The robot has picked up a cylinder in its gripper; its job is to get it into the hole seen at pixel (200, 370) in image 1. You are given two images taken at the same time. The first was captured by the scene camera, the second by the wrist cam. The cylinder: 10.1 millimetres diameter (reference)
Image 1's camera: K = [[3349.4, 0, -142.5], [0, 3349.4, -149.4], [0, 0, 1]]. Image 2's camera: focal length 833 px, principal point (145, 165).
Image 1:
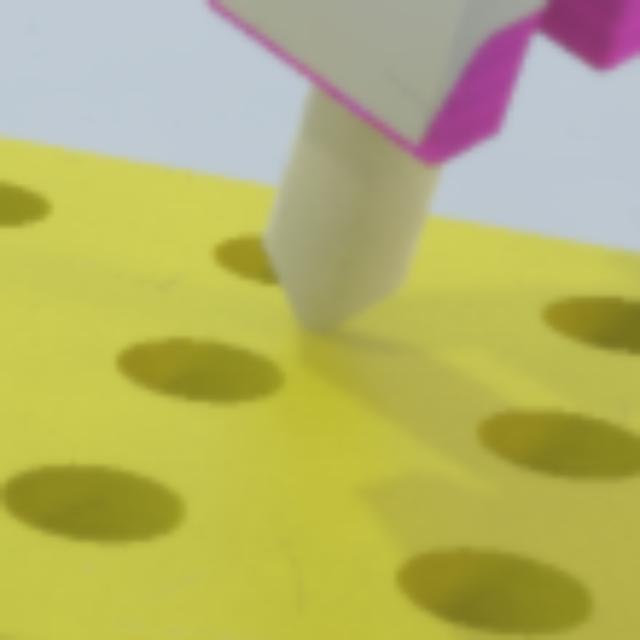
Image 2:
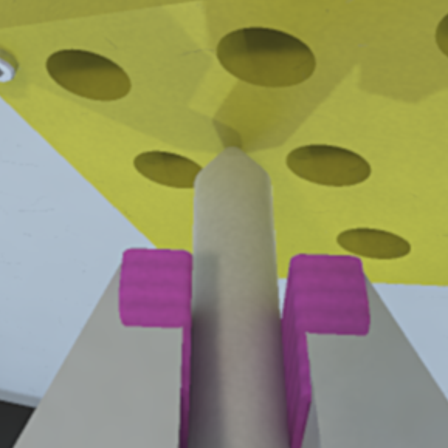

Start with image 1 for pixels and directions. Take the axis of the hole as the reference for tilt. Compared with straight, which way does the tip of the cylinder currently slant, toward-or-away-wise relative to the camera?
Away from the camera
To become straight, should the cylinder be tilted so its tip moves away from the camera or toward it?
It should be tilted so its tip moves toward the camera.
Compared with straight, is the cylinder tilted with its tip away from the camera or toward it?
It's tilted with its tip away from the camera.
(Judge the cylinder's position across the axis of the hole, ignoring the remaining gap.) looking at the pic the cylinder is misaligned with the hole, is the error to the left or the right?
to the right
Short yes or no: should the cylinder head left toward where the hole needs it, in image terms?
Yes
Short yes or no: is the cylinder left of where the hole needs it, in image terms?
No
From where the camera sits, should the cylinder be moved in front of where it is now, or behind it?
in front
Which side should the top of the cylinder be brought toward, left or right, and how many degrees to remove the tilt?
Left, 8°
